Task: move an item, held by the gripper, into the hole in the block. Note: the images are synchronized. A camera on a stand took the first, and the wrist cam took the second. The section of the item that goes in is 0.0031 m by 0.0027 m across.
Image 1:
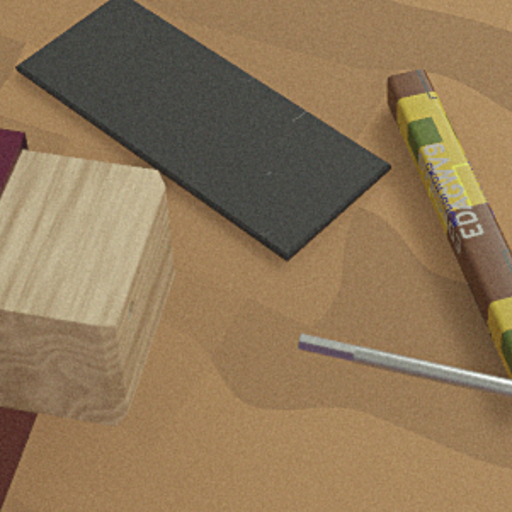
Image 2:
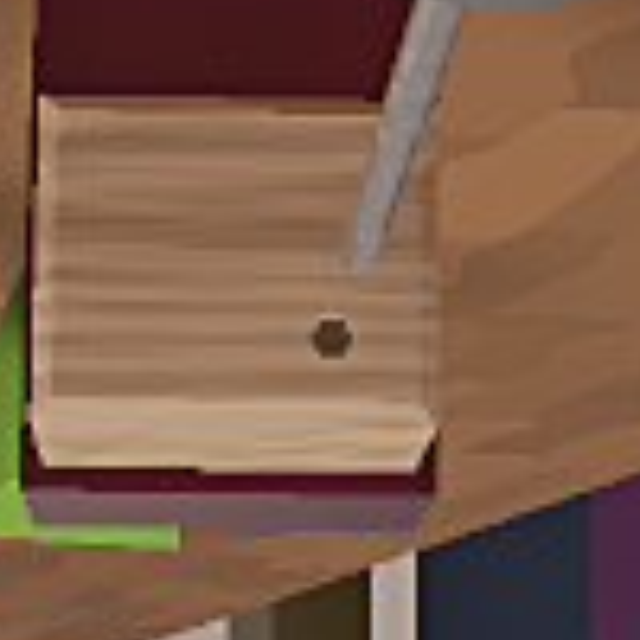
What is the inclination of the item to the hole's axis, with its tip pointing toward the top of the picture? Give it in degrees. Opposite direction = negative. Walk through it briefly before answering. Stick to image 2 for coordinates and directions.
Tip at (358, 255)
50 mm back along its center line: (433, 26)
If it were straight, that would be at (412, 71)
The difference has a component of 45.4 px toward the top of the picture
At about 15.82 px/mm, that's 45.4 / 15.82 = 2.9 mm
Its tail end leans asin(2.9 / 50) = 3° that way, so its tip points toward the bottom of the picture
So: -3

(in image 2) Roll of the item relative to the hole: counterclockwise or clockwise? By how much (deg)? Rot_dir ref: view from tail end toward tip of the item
Hard to tell from this view: somewhere between 21 deg clockwise and 16 deg counterclockwise. I'd look again from closer, or from another side.

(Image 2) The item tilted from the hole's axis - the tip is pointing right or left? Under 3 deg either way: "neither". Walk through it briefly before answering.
Tip at (358, 255)
50 mm back along its center line: (433, 26)
If it were straight, that would be at (412, 71)
The difference has a component of 21.7 px right
At about 16.55 px/mm, that's 21.7 / 16.55 = 1.3 mm
Its tail end leans asin(1.3 / 50) = 1° that way, so its tip points left
So: neither

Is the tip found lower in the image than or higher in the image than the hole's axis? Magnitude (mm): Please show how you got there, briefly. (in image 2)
Tip at (358, 255), hole at (331, 337)
Gap along the axis ≈ 30.9 mm
Pushed straight in, it lands at (335, 333)
Its miss has a component of 3.9 px toward the top of the picture
Scale that way ≈ 11.1 px/mm
Offset = 3.9 / 11.1 = 0.4 mm
So: Higher, 0.4 mm
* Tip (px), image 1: (299, 341)
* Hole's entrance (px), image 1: (130, 310)
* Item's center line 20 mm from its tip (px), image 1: (410, 366)
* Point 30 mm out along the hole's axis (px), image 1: (294, 338)
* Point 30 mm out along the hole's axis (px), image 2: (353, 262)
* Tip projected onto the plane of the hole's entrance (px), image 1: (130, 313)

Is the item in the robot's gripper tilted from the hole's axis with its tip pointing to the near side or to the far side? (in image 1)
Near side

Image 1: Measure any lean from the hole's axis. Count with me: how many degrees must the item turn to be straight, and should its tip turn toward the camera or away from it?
2 degrees, away from the camera.

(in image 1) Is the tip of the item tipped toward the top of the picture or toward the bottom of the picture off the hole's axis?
Up

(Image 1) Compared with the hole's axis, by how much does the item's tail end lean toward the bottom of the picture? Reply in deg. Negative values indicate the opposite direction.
3
